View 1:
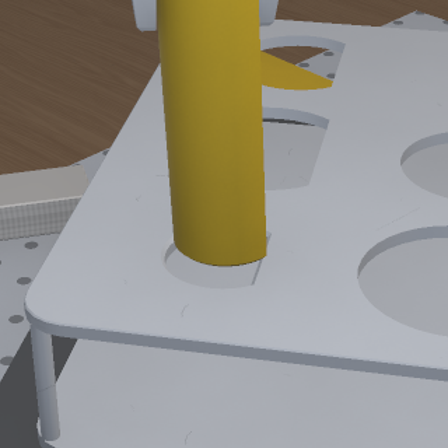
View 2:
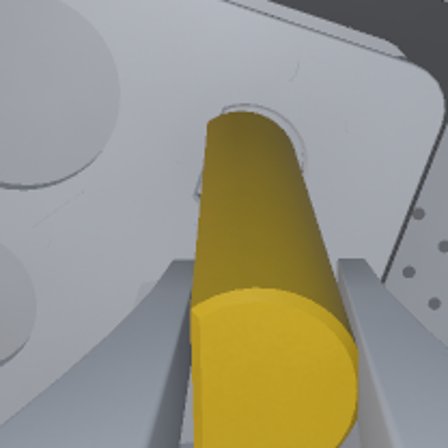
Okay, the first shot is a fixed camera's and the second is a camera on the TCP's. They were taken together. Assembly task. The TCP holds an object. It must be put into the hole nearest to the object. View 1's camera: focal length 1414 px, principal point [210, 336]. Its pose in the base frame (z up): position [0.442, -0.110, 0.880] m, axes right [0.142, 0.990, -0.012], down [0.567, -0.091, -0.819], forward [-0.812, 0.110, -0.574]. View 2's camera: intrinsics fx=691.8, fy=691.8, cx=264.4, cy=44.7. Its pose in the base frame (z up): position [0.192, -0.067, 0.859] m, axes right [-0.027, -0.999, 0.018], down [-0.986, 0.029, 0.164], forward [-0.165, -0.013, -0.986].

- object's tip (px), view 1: [228, 239]
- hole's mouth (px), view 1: [223, 254]
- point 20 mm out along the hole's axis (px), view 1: [223, 186]
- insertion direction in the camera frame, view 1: [0.01, 0.82, 0.57]
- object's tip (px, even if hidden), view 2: [240, 164]
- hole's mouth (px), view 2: [245, 164]
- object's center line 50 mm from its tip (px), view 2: [246, 256]
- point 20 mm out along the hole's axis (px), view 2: [244, 193]
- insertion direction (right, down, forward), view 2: [-0.02, -0.16, 0.99]
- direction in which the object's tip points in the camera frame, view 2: [-0.06, -0.16, 0.98]
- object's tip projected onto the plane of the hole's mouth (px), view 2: [241, 157]
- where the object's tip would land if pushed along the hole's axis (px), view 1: [229, 258]
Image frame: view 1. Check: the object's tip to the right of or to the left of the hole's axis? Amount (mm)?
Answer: right, 1.3 mm
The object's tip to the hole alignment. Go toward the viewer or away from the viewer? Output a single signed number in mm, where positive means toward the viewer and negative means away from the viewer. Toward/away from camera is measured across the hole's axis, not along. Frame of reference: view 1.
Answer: -2.0
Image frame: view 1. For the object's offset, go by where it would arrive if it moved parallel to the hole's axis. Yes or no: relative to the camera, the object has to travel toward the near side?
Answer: No
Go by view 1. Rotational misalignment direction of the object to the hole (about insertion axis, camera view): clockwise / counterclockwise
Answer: counterclockwise
